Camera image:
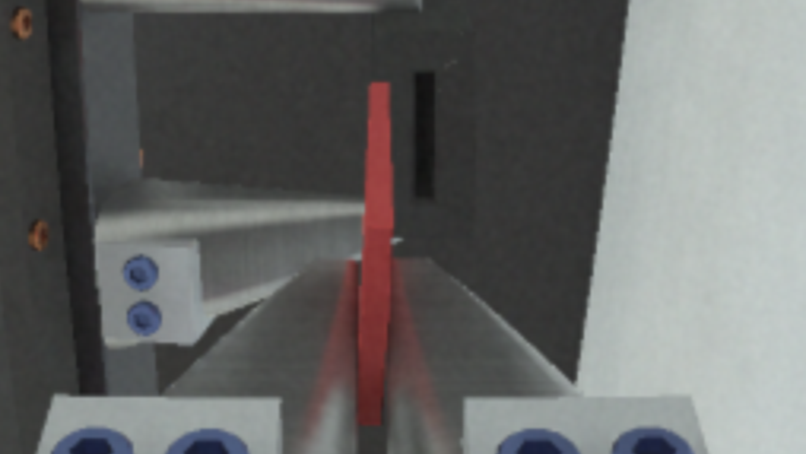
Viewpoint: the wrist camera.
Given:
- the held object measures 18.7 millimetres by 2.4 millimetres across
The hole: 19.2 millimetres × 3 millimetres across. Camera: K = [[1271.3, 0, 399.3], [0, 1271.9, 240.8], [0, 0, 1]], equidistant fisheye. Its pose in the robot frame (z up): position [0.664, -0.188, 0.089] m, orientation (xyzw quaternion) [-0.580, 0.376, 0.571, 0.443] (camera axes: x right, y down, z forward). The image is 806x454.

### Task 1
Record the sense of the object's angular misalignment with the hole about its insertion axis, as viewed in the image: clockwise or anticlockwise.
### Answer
clockwise
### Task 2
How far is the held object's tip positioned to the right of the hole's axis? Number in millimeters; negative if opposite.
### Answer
-7.1
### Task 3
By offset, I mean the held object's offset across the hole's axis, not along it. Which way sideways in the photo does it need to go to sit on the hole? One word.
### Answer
right
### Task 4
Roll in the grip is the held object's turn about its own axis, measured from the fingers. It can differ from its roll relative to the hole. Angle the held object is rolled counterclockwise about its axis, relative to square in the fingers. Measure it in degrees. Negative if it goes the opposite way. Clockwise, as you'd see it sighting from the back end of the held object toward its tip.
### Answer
-2.8
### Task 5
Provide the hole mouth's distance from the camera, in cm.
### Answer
18.6 cm
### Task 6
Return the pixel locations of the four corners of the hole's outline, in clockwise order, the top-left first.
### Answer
(414, 72), (435, 72), (434, 199), (414, 199)
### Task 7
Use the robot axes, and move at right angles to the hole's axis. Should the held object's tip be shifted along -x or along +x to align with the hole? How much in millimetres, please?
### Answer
+x, 0.3 mm
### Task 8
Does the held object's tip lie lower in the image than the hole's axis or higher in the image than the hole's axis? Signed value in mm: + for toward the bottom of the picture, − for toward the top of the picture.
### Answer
-0.2
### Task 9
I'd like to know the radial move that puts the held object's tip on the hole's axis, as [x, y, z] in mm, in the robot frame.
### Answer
[0.3, 0.6, -7.1]
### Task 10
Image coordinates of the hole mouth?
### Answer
(424, 137)
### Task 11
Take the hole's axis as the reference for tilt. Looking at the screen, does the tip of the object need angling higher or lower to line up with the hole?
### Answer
Higher
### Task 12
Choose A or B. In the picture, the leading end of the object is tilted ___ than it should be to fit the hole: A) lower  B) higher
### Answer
A
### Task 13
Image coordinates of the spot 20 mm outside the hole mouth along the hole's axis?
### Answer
(430, 175)
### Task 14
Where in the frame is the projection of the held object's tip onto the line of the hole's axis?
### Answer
(426, 147)
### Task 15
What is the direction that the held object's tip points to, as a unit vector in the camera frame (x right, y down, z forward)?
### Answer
[-0.01, -0.29, 0.96]
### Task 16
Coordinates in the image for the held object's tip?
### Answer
(376, 147)
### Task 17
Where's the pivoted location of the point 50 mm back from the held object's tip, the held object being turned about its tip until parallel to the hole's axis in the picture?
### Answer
(377, 272)
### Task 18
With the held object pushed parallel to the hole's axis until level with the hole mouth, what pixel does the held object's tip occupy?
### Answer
(375, 136)
